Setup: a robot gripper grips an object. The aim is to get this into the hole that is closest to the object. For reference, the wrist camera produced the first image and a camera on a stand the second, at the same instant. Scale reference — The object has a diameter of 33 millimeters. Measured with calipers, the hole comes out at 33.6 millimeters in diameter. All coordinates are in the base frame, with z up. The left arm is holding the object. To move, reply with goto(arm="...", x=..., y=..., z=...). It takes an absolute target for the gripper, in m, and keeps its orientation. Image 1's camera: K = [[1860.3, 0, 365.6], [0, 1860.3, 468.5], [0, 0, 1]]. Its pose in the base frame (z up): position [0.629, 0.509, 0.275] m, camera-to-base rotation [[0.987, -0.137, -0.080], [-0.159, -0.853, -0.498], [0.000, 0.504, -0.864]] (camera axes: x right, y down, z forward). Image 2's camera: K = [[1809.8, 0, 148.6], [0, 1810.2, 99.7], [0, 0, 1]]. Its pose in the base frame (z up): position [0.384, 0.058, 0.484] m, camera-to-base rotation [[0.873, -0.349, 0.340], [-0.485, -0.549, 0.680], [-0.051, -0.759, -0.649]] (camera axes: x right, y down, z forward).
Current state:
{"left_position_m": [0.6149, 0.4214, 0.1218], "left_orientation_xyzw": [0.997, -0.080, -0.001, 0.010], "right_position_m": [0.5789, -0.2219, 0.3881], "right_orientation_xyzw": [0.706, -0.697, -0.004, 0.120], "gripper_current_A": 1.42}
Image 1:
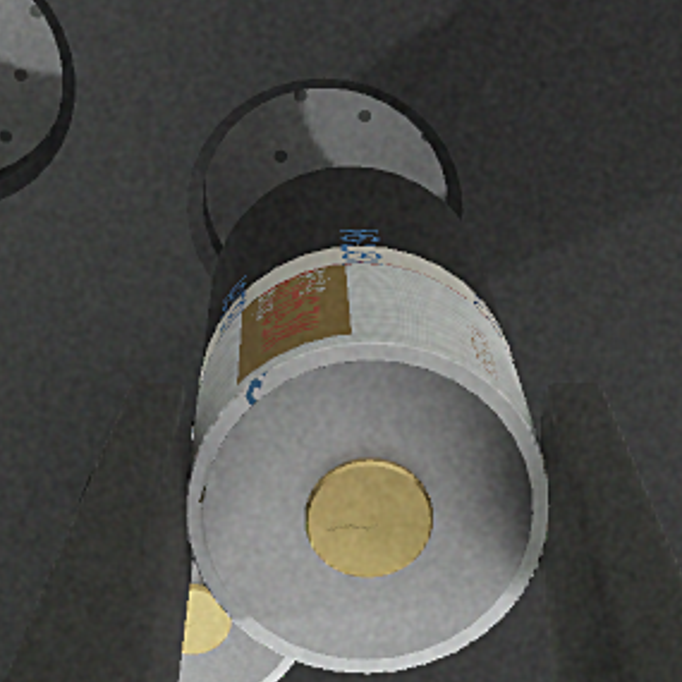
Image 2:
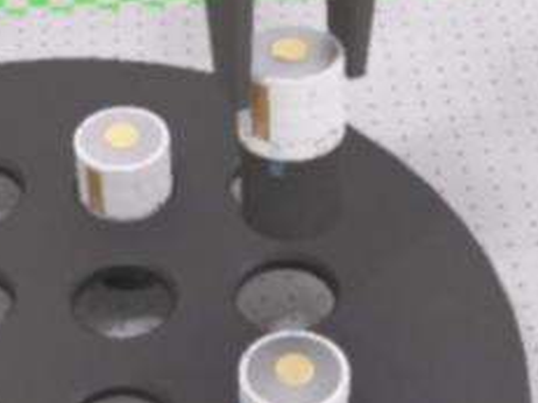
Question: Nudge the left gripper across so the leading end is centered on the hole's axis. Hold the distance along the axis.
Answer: goto(arm="left", x=0.6110, y=0.4195, z=0.1218)

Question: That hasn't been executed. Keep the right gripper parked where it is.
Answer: goto(arm="right", x=0.5789, y=-0.2219, z=0.3881)
